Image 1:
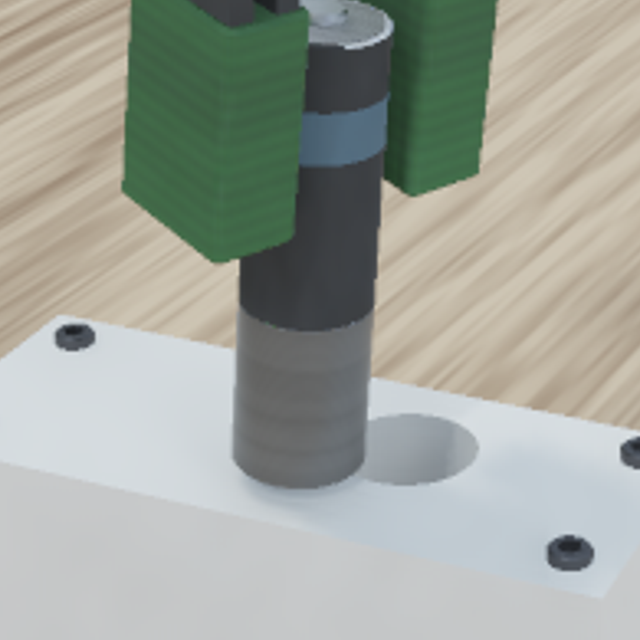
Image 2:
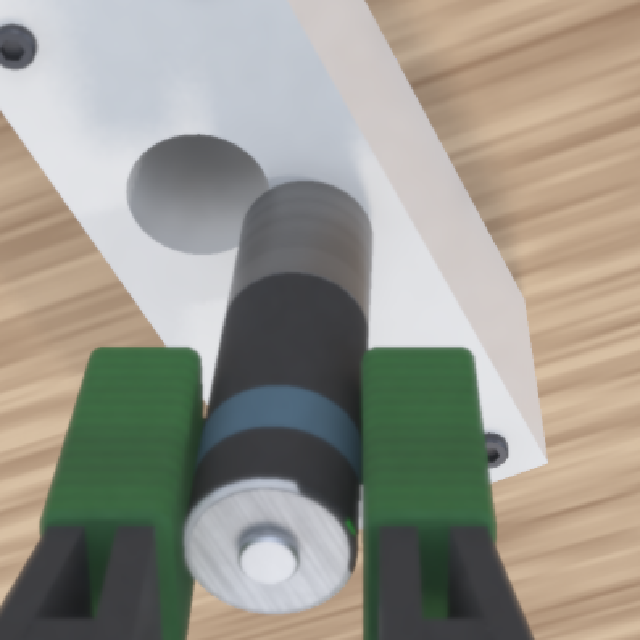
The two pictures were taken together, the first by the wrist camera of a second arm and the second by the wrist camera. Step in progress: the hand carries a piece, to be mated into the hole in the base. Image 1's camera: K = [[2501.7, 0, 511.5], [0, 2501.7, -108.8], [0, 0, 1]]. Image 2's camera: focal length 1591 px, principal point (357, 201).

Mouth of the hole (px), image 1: (407, 448)
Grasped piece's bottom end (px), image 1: (298, 455)
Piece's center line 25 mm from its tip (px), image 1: (309, 243)
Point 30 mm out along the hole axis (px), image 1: (404, 193)
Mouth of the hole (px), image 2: (198, 196)
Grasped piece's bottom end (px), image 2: (307, 236)
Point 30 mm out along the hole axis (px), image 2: (171, 374)
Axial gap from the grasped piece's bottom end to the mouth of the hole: 2 mm
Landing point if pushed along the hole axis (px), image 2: (307, 226)
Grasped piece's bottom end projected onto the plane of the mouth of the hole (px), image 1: (298, 470)

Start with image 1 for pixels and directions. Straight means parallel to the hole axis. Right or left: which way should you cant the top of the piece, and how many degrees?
Left, 4 degrees

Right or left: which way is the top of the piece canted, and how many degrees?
Right, 4 degrees

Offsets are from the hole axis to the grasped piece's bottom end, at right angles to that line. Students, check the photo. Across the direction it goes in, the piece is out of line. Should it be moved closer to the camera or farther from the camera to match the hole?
Farther

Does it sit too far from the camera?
No.

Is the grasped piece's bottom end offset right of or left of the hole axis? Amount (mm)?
12 mm left

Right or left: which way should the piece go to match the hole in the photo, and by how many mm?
Right, 12 mm

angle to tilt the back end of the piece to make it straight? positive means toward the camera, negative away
-2°

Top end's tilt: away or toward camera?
toward
